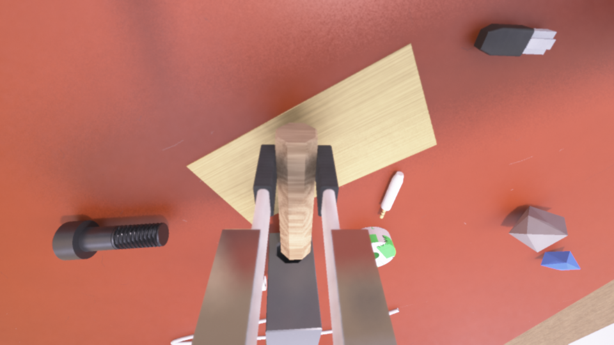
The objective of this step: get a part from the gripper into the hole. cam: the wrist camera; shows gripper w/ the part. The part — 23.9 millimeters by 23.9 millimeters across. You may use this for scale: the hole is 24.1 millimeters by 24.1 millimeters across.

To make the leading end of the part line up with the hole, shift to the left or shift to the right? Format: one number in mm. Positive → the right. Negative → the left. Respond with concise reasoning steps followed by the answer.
Tip at [295, 247], hole at [291, 249]
Gap along the axis ≈ 1.8 mm
Pushed straight in, it lands at [295, 248]
Its miss has a component of 4.4 px to the right
Scale that way ≈ 1.19 px/mm
Offset = 4.4 / 1.19 = 3.7 mm
=> -3.7
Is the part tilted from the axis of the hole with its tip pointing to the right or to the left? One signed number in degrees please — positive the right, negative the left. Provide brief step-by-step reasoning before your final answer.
Tip at [295, 247]
50 mm back along its center line: [296, 206]
If it were straight, that would be at [298, 206]
The difference has a component of 2.4 px to the left
At about 1.4 px/mm, that's 2.4 / 1.4 = 1.7 mm
Its tail end leans asin(1.7 / 50) = 2° that way, so its tip points to the right
=> +2
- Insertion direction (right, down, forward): [-0.06, 0.76, 0.64]
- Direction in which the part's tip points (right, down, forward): [-0.03, 0.76, 0.64]
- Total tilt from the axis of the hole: 2°
